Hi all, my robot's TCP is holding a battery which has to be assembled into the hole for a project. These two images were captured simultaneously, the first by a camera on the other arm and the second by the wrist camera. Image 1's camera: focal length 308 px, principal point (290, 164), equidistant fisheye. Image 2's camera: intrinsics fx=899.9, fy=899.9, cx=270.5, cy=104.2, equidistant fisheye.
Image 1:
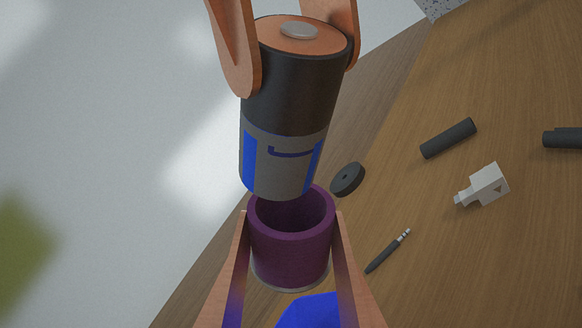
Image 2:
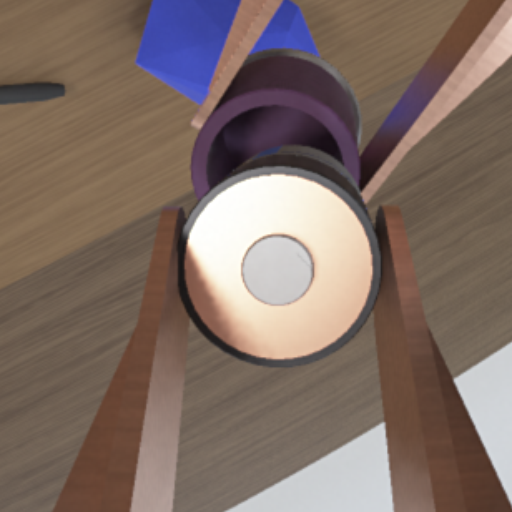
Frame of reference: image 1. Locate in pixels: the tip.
(276, 170)
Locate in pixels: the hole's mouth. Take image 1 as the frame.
(291, 205)
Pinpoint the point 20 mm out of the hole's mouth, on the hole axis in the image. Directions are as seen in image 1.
(291, 161)
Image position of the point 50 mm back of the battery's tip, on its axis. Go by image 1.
(298, 32)
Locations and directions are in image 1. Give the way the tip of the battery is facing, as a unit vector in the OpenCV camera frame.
[-0.14, 0.67, 0.73]
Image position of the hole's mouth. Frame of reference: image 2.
(274, 171)
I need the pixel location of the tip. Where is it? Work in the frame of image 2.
(292, 217)
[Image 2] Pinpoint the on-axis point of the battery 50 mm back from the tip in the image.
(277, 268)
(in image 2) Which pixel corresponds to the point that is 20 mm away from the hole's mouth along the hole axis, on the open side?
(268, 209)
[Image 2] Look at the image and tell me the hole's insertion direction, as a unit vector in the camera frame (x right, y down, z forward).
[0.06, -0.26, 0.96]
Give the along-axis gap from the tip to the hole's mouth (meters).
0.0158 m
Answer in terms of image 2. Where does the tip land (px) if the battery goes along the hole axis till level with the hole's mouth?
(295, 187)
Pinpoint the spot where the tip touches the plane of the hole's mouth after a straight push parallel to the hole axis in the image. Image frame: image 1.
(277, 204)
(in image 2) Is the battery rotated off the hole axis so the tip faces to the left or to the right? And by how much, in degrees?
right, 2 degrees
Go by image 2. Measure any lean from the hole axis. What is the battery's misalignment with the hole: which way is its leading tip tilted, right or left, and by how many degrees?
Right, 2 degrees
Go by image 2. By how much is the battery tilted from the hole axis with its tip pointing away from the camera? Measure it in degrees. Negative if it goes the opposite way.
14
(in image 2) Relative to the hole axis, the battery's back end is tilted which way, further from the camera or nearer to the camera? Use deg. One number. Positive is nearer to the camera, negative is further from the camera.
14
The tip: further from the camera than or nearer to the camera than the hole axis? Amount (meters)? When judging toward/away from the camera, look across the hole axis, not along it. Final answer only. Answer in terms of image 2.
further, 0.0026 m
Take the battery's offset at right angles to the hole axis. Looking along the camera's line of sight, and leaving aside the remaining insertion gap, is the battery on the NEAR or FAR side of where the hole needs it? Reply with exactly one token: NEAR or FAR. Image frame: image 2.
FAR
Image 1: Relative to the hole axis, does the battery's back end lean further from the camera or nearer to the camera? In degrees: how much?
nearer, 13 degrees
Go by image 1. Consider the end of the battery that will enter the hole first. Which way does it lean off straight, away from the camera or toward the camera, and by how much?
Away from the camera, 13°
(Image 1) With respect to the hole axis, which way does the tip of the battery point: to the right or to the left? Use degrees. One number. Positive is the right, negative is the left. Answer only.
-7
